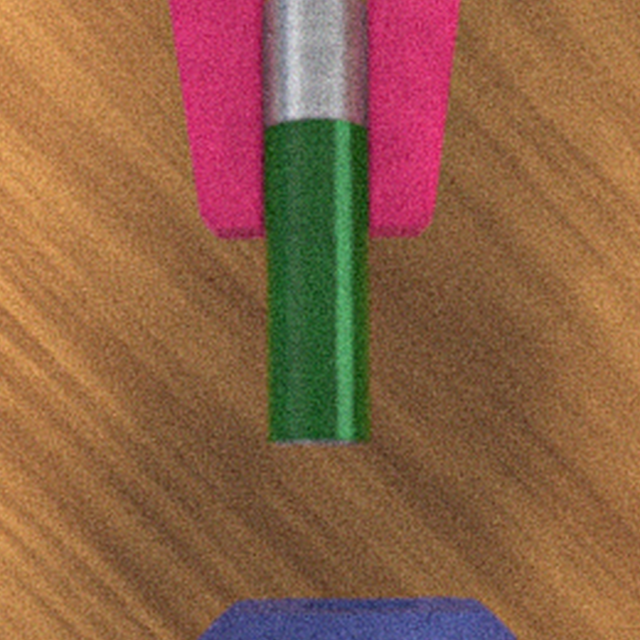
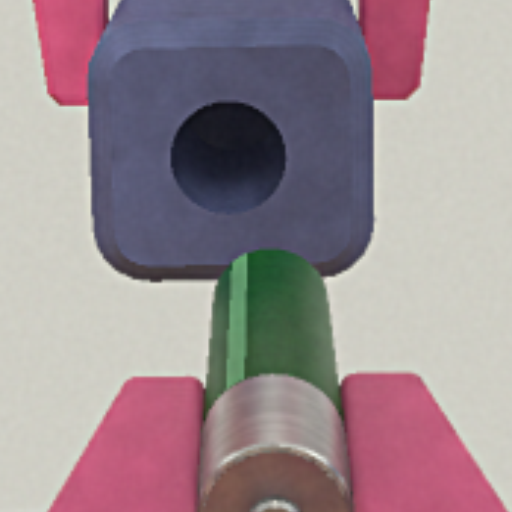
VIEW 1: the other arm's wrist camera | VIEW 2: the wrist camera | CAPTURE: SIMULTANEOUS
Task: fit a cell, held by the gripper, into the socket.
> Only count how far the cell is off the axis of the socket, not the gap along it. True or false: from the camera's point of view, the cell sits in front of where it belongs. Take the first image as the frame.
False
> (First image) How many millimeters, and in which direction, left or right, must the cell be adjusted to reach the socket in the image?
3.7 mm, right
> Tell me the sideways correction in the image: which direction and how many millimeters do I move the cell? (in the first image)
Right, 3.7 mm
